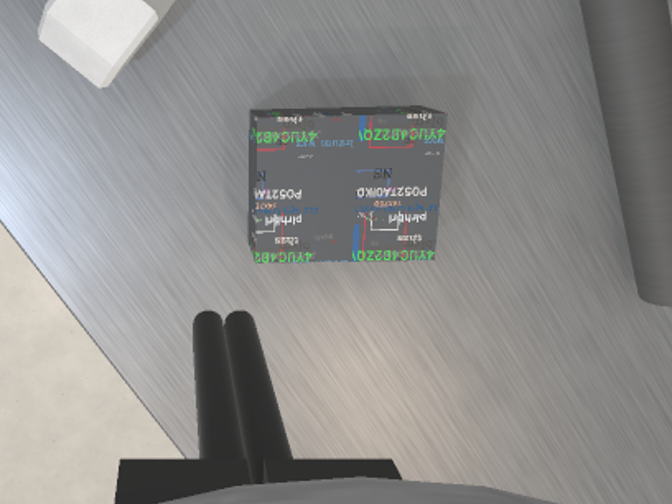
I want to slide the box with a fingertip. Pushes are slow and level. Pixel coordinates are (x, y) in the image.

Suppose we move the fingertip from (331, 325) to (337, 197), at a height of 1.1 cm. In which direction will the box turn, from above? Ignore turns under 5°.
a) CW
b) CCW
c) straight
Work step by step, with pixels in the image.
In the image, it goes mostly up.
The center of mass is at (339, 183). Projected to the push's height, it's at (336, 180).
The push's line passes through the center of mass.
Pushing up, through the center of mass, slides it with almost no turn.
Answer: c
